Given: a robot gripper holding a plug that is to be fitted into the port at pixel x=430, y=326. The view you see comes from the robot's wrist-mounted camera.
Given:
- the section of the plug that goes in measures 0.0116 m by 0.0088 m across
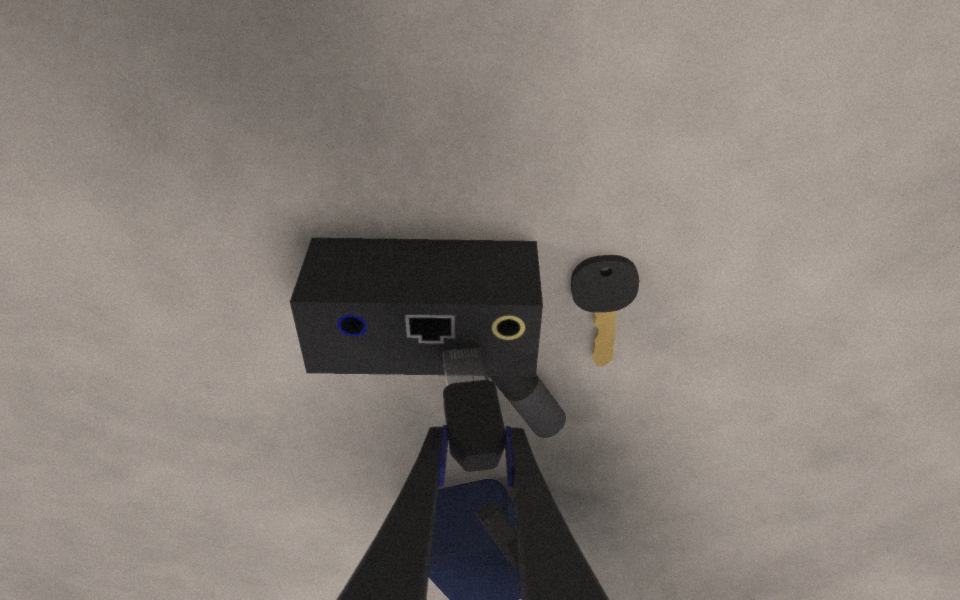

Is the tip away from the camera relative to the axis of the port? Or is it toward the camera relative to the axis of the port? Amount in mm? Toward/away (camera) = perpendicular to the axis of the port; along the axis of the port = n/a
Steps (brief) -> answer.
Tip at [462, 356], port at [430, 326]
Gap along the axis ≈ 2.1 mm
Pushed straight in, it lands at [462, 351]
Its miss has a component of 22.2 px away from the camera
Scale that way ≈ 2.43 px/mm
Offset = 22.2 / 2.43 = 9.1 mm
Answer: Away, 9.1 mm
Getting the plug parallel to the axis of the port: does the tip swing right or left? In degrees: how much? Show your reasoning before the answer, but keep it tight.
Tip at [462, 356]
30 mm back along its center line: [476, 437]
If it were straight, that would be at [459, 437]
The difference has a component of 17.3 px right
At about 3.79 px/mm, that's 17.3 / 3.79 = 4.6 mm
Its rear end leans asin(4.6 / 30) = 9° that way, so its tip points left
Answer: Right, 9°
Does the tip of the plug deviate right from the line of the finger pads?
No
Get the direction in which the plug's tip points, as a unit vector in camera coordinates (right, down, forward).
[-0.15, -0.66, 0.74]
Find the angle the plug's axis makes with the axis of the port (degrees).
9°
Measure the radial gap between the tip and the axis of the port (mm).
13.6 mm
